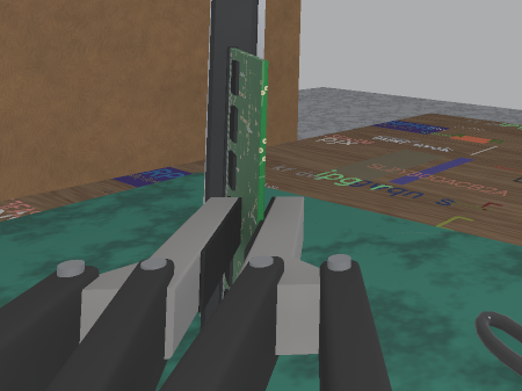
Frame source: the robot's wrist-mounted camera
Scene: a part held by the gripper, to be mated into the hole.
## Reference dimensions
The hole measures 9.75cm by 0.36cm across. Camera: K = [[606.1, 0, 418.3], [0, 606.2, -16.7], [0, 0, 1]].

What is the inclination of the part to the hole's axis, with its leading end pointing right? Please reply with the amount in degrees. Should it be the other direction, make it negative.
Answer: -11
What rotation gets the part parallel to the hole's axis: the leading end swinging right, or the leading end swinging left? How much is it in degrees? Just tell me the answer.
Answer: right, 11°
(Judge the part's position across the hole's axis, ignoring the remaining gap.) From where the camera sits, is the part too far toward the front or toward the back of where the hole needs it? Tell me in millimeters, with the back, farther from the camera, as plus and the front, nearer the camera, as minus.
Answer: -1 mm
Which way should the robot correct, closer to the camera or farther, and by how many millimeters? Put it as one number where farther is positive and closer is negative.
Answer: +1 mm
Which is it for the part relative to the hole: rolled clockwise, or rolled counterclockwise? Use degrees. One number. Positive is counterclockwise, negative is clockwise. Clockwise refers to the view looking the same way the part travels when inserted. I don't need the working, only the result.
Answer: 0
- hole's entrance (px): (228, 195)
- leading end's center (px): (228, 195)
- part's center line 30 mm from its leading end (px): (244, 225)
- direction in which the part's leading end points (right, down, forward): [-0.44, 0.03, 0.90]
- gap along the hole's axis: 3 mm
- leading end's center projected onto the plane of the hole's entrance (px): (228, 192)
